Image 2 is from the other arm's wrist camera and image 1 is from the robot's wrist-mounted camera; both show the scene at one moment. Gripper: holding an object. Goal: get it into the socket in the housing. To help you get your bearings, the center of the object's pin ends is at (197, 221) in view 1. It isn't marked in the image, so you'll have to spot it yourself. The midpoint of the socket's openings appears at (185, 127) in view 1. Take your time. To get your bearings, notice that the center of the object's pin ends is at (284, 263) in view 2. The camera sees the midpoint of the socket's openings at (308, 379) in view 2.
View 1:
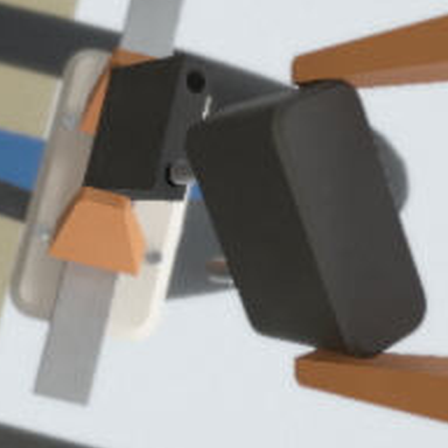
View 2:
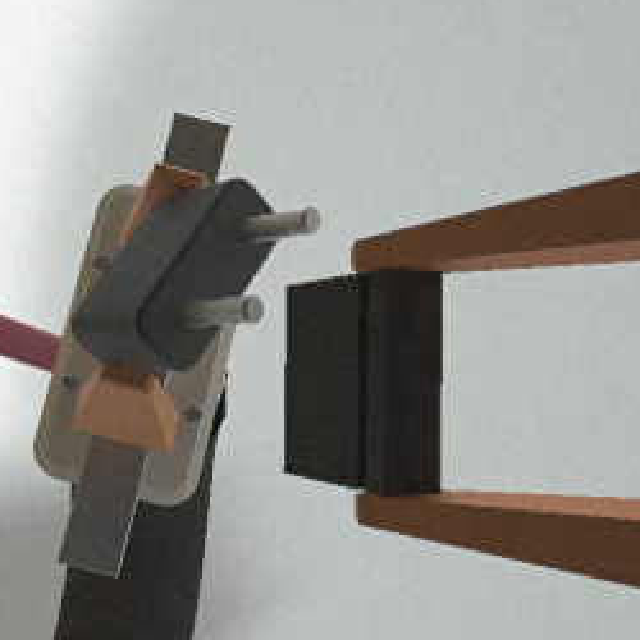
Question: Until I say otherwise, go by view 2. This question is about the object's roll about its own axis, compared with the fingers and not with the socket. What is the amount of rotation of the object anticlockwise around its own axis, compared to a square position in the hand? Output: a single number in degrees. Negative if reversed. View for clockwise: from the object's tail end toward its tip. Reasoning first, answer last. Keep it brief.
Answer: Across its tip, its midline runs from (277, 254) to (292, 272)
Square in the fingers, that would run from (275, 259) to (294, 268)
So it's rolled about 22° anticlockwise
=> 22
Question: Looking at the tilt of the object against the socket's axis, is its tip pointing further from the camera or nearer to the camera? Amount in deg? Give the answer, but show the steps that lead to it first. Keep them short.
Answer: Tip at (284, 263)
30 mm back along its center line: (179, 277)
If it were straight, that would be at (208, 280)
The difference has a component of 30.0 px nearer to the camera
At about 4.89 px/mm, that's 30.0 / 4.89 = 6.1 mm
Its tail end leans asin(6.1 / 30) = 12° that way, so its tip points further from the camera
=> Further, 12 degrees
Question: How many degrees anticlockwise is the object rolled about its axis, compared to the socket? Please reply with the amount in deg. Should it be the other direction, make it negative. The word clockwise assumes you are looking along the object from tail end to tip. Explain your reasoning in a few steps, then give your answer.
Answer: Across its tip, its midline runs from (277, 254) to (292, 272)
Matched to the socket, that would run from (274, 262) to (294, 264)
So it's rolled about 38° anticlockwise
=> 38
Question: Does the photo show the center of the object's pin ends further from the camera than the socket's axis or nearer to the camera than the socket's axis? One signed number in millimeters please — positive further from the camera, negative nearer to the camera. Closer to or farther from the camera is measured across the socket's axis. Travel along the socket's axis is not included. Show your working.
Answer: View 2: tip at (284, 263), socket at (308, 379)
View 1: tip at (197, 221), socket at (185, 127)
Let g be the gap along the axis, d the offset away from view 2's camera, and s the offset downward in view 2
s ≈ -17.9 mm
In view 2 it looks 4.1 mm out along the axis: 0.5 g - 0.86 d - 0.12 s = 4.1
In view 1 it looks 0.9 mm out along the axis: 0.64 g + 0.67 d + 0.38 s = 0.9
Solving: g = 9.0 mm, d = 2.9 mm
=> 2.9
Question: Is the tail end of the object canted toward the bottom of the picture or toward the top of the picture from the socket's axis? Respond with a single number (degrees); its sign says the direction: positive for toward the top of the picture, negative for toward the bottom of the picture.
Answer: 2
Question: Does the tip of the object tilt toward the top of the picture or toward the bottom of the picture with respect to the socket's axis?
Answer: Down
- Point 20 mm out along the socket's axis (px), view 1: (258, 121)
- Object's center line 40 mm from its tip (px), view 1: (338, 220)
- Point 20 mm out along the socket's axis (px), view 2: (247, 377)
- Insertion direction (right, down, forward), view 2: [0.37, 0.00, -0.93]
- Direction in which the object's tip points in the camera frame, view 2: [0.55, 0.01, -0.83]
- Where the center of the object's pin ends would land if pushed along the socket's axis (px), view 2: (314, 257)
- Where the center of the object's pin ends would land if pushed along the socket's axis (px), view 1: (167, 219)
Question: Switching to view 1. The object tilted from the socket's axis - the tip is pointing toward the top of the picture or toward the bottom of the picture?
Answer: Down
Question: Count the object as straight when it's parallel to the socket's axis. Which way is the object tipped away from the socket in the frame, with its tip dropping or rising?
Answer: dropping
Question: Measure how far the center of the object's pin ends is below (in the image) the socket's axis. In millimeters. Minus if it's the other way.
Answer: 17.5
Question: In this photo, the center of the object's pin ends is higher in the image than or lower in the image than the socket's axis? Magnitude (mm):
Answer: Lower, 17.5 mm
